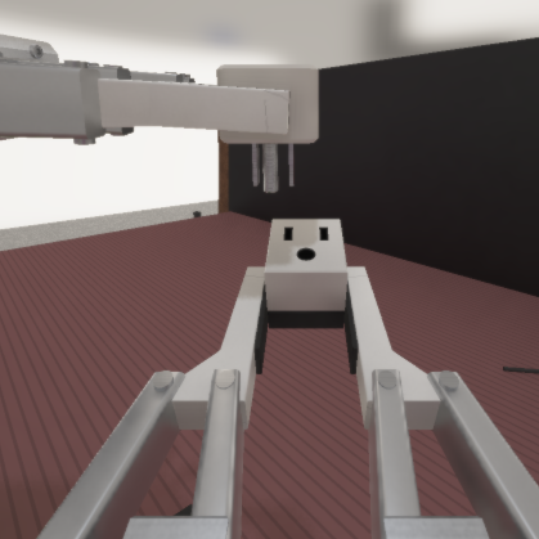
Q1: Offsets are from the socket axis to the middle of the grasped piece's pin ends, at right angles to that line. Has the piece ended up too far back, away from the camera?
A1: Yes
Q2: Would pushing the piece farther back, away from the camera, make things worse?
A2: Yes
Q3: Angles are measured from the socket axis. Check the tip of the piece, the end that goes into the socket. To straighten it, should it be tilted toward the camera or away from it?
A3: Away from it
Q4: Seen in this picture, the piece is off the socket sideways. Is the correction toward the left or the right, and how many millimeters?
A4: Toward the right, 10.9 mm
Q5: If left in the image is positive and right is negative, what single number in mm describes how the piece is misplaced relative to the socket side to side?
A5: +10.9 mm
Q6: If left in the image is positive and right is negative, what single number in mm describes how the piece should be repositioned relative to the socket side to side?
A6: -10.9 mm
